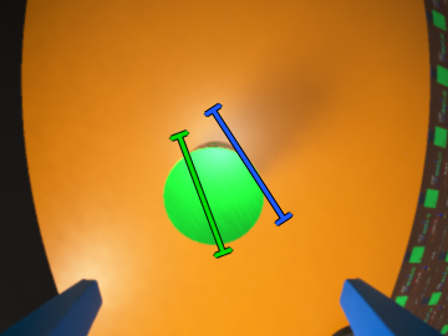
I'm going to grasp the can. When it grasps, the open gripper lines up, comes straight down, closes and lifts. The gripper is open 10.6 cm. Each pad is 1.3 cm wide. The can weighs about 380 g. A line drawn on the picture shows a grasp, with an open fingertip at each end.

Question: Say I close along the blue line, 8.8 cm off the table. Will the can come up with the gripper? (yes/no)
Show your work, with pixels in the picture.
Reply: Open fingertips: [213, 109] and [283, 219]
Way in: clear.
The fingers overlap it by 2.2 cm from their tips.
They meet a corner or a slope.
That's too steep for friction to hold.
Answer: no
